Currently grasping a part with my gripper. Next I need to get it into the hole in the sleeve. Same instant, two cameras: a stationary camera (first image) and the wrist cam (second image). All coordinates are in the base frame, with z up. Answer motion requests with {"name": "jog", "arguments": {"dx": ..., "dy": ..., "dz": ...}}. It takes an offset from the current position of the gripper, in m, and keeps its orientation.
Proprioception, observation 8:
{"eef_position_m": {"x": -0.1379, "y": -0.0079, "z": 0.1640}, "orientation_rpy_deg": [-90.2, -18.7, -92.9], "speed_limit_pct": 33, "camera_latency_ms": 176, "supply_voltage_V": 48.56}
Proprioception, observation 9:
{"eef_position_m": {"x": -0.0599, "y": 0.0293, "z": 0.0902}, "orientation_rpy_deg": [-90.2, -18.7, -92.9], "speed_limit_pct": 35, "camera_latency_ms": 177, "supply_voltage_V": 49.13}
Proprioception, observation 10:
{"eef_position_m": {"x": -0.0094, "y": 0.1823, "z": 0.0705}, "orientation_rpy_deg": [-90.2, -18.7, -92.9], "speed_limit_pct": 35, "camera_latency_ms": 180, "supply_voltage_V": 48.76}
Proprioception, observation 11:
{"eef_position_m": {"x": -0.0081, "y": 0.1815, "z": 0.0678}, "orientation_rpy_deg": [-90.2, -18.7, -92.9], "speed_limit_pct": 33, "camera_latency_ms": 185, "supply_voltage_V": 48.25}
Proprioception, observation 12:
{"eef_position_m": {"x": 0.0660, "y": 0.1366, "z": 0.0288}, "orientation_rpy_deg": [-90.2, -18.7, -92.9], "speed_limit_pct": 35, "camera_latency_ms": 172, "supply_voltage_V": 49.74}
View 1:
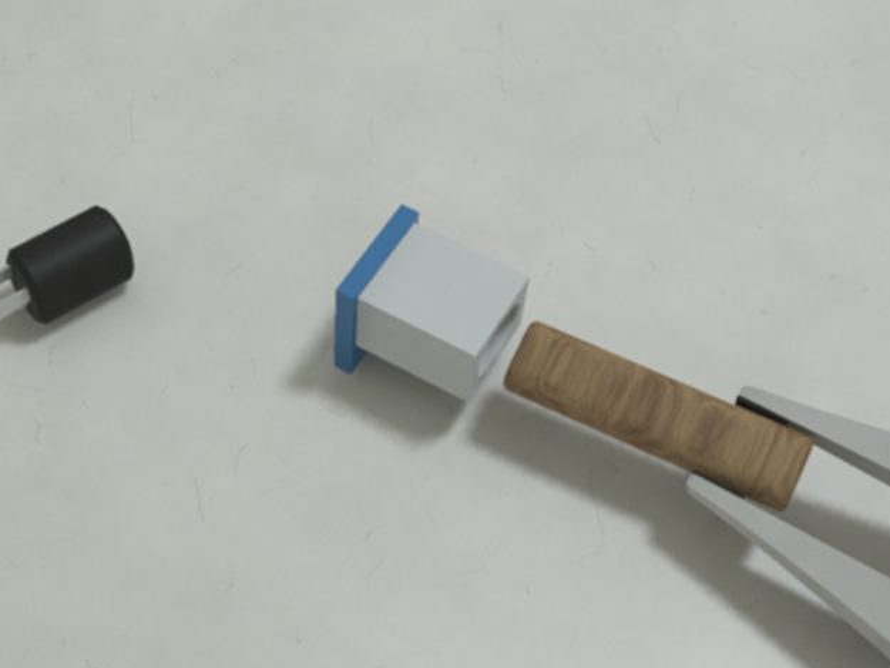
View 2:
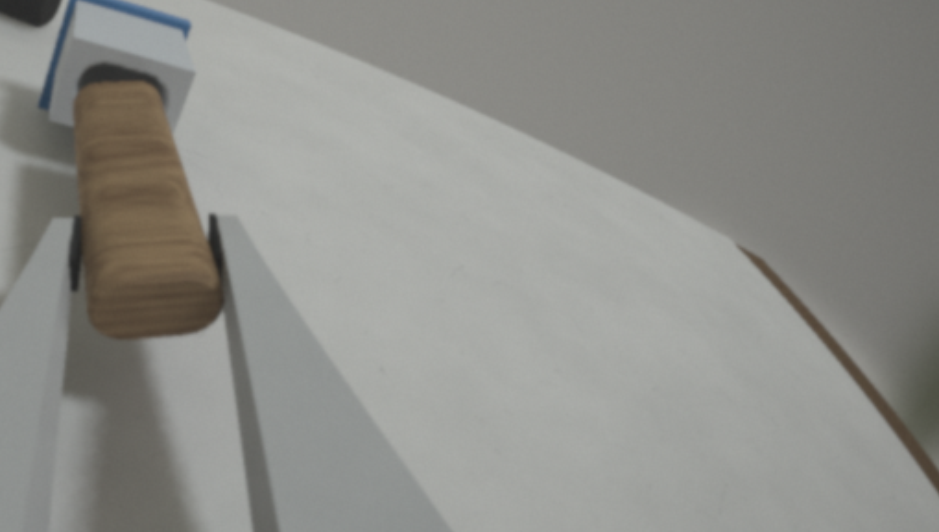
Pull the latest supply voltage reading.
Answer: 49.74 V
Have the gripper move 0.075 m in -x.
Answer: {"name": "jog", "arguments": {"dx": -0.0750, "dy": 0.0000, "dz": 0.0000}}
